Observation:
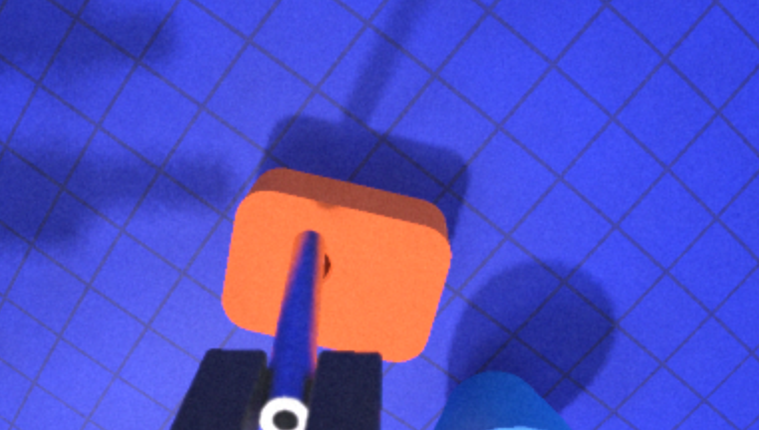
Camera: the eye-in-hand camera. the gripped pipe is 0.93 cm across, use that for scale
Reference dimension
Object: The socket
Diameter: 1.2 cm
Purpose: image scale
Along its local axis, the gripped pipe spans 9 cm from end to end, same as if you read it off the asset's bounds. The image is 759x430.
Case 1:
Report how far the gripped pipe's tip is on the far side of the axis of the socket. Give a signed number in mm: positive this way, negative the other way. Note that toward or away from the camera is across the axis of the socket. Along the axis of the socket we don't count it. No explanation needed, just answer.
-12.3
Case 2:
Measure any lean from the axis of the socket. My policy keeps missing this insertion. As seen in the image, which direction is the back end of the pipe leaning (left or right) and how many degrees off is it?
Right, 3 degrees
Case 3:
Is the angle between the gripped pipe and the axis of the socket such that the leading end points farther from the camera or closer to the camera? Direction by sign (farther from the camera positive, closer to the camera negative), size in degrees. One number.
+1
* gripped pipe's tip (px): (309, 245)
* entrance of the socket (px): (310, 265)
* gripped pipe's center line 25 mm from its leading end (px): (304, 279)
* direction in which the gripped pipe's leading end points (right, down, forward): [-0.06, -0.43, 0.90]
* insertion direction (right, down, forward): [0.01, -0.44, 0.90]
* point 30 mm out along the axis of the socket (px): (298, 306)
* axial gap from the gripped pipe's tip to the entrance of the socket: 15.9 mm
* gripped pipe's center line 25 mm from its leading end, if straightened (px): (298, 279)
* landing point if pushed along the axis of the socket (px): (315, 227)
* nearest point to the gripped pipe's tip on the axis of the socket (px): (304, 285)
